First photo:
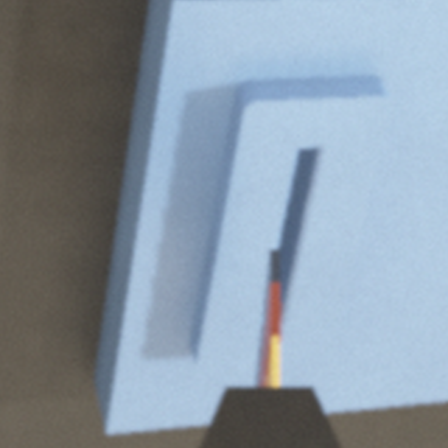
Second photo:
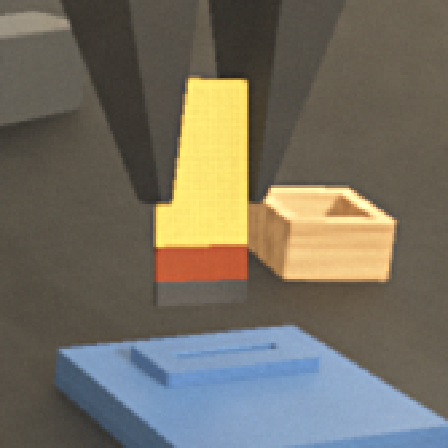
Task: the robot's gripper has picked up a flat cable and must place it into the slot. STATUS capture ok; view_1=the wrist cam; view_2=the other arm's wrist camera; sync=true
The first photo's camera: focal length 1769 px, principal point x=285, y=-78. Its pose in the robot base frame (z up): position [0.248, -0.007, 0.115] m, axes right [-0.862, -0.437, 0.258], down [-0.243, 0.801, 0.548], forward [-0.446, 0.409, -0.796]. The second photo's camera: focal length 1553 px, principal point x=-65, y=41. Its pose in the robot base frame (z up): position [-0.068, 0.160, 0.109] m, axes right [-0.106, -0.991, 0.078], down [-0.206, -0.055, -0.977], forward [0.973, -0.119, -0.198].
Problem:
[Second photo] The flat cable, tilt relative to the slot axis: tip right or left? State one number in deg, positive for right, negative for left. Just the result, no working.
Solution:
6.5

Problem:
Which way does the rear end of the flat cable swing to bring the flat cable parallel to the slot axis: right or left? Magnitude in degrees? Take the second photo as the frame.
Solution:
6.5° right

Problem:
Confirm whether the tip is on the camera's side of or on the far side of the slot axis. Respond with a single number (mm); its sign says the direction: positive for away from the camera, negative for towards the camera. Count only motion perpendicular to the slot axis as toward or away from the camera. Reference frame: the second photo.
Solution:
0.7

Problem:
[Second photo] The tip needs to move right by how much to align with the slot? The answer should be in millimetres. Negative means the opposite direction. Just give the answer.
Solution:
5.1

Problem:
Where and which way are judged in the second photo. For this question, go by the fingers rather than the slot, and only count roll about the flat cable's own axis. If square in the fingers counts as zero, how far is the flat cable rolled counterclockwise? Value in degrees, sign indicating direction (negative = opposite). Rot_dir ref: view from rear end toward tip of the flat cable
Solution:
-5.4

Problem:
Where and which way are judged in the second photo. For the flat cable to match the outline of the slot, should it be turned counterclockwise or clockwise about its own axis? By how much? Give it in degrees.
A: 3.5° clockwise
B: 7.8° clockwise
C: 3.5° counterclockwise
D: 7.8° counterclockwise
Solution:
A

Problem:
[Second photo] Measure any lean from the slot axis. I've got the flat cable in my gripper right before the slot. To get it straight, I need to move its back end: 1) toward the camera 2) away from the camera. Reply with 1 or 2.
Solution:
1
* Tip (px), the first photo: x=264, y=337
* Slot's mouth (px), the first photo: x=290, y=240
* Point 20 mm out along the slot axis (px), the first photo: x=358, y=420
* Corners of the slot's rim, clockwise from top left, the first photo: x=299, y=150, x=320, y=149, x=282, y=323, x=262, y=324
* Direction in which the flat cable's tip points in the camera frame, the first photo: [-0.02, -0.50, 0.87]
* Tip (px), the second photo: x=201, y=303
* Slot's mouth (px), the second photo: x=226, y=350
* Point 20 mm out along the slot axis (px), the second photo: x=240, y=238
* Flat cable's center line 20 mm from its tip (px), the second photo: x=201, y=186
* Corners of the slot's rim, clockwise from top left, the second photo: x=173, y=353, x=271, y=343, x=277, y=347, x=179, y=357
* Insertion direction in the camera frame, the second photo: [-0.08, 0.98, 0.20]
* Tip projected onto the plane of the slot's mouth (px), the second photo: x=196, y=343
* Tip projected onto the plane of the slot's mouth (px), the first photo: x=243, y=274
